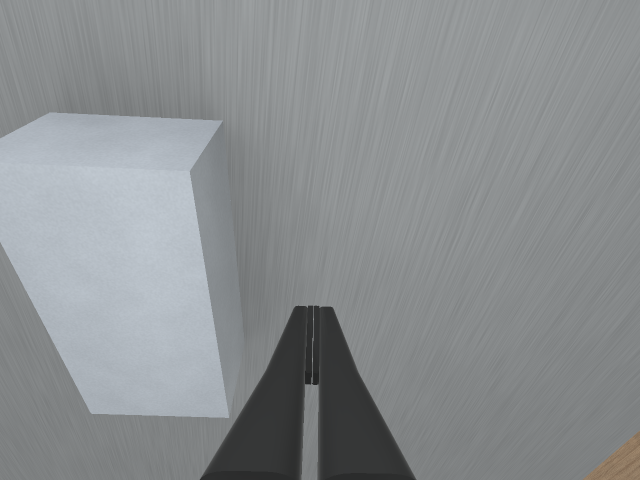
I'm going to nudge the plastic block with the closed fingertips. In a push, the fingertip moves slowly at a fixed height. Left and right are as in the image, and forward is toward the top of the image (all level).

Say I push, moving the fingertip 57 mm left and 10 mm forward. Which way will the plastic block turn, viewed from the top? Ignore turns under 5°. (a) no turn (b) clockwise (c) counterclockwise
a

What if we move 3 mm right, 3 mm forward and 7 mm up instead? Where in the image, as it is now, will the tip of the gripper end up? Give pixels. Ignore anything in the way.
(320, 319)

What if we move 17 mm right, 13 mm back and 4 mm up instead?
(359, 343)

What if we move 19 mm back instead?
(313, 345)

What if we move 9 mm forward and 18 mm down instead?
(315, 262)

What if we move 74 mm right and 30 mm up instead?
(554, 382)

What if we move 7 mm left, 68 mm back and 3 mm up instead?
(299, 420)

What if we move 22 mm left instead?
(253, 311)

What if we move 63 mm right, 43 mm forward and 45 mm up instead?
(609, 324)
